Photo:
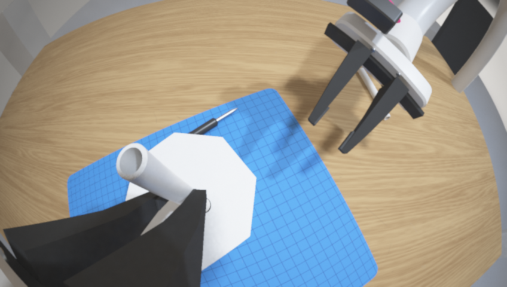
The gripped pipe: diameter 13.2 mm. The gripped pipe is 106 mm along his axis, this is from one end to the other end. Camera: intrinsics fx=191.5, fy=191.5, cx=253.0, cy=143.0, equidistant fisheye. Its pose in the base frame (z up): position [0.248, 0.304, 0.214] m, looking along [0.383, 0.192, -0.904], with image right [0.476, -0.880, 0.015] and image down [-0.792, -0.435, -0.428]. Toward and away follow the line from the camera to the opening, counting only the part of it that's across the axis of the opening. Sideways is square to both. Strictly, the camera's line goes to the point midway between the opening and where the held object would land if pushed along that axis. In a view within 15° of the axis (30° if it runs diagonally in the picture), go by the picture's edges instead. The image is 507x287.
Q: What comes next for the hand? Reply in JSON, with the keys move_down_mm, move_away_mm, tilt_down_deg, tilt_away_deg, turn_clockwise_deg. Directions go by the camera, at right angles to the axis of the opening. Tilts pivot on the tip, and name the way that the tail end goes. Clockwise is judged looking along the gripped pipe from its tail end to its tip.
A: {"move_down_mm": 0.2, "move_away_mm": -0.1, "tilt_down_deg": 0, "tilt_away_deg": 0, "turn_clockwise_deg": 0}
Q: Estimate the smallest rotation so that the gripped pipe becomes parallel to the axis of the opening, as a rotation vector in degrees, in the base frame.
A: [0, 0, 0]
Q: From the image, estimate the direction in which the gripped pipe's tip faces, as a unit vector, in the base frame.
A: [0.00, 0.00, -1.00]
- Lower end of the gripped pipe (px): (202, 204)
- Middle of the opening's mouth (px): (202, 205)
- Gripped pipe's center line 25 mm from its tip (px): (194, 200)
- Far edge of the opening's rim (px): (195, 201)
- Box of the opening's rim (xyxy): [194, 197, 211, 213]
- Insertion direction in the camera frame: [-0.01, 0.43, 0.90]
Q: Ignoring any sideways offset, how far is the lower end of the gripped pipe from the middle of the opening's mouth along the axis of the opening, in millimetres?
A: Hard to tell at this size: roughly 0 to 7 mm. A closer look would settle it.
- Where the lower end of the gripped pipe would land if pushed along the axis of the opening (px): (202, 205)
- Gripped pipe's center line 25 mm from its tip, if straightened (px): (194, 200)
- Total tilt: 0 degrees
